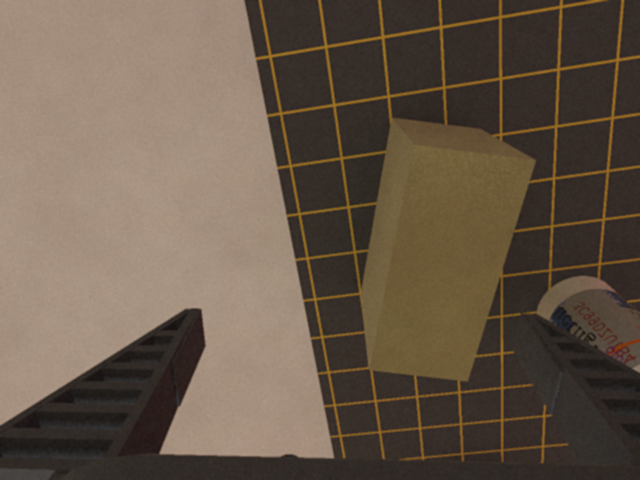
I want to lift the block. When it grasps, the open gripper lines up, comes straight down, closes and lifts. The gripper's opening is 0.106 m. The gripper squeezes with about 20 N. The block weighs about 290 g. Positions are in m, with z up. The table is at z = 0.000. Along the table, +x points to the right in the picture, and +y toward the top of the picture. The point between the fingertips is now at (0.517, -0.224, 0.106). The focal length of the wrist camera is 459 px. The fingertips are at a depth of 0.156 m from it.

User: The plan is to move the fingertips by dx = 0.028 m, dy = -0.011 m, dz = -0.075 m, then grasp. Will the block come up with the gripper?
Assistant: Yes.

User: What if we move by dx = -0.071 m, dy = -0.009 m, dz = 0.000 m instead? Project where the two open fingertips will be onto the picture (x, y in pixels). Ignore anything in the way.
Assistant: (6, 345) and (306, 351)

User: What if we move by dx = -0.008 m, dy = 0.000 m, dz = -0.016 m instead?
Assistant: (194, 303) and (480, 308)

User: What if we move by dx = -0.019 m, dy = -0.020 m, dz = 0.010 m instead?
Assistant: (147, 392) and (461, 399)

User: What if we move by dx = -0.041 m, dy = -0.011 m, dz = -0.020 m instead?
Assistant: (116, 320) and (385, 325)
